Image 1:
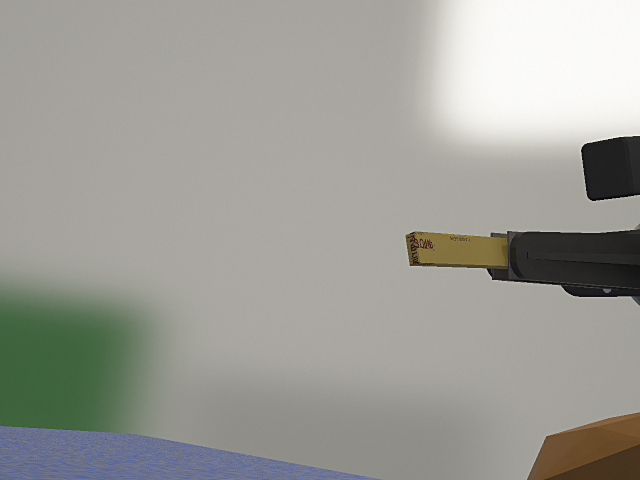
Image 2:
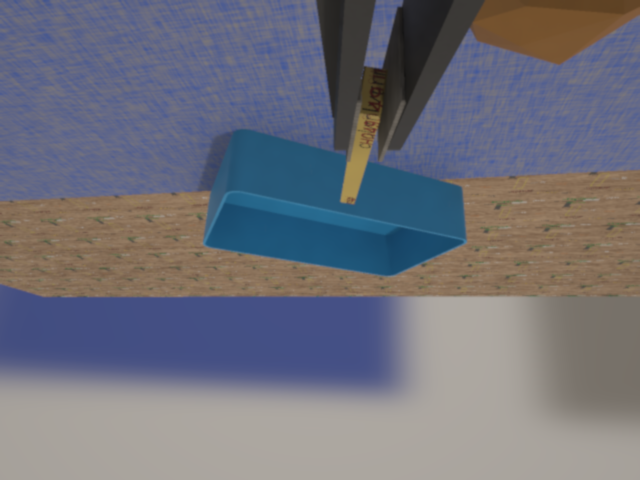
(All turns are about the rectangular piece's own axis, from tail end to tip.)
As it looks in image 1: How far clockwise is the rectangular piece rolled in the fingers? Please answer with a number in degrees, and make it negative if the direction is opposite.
-10
